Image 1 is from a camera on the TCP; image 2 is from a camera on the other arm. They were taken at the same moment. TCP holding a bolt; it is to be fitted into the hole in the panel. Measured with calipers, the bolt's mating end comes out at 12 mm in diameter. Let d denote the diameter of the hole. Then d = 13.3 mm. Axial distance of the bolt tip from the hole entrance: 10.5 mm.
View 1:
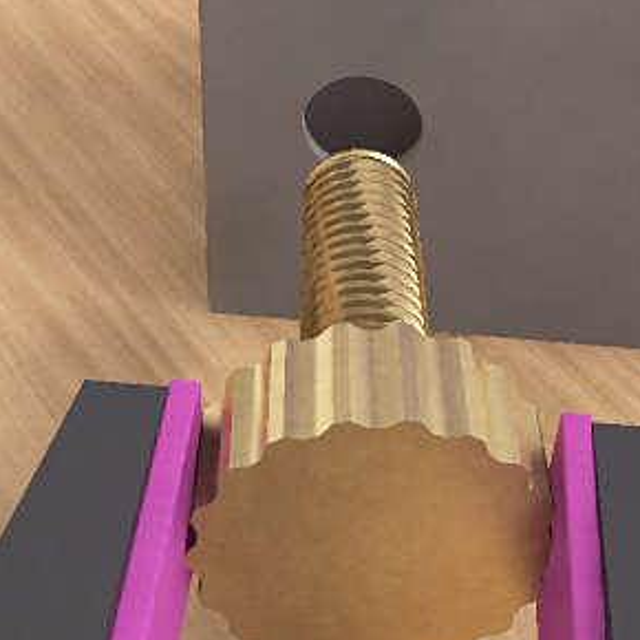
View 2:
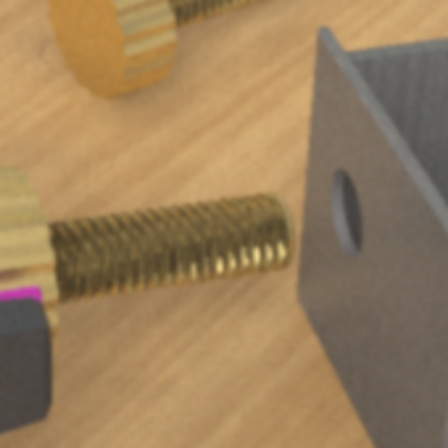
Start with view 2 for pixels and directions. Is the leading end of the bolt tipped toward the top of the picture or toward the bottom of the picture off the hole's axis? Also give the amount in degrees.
down, 0.6 deg
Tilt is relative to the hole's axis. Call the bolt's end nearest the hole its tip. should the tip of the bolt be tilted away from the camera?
no
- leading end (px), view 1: x=358, y=194
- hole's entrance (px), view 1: x=362, y=127
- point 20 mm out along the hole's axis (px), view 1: x=349, y=245
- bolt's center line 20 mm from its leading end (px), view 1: x=363, y=313
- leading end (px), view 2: x=279, y=230
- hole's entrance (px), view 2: x=346, y=213
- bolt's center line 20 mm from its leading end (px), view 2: x=152, y=249
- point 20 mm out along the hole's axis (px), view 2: x=217, y=233
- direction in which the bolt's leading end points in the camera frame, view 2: [0.93, -0.11, 0.35]
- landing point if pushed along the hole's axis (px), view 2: x=346, y=220
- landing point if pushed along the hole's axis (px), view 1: x=365, y=135
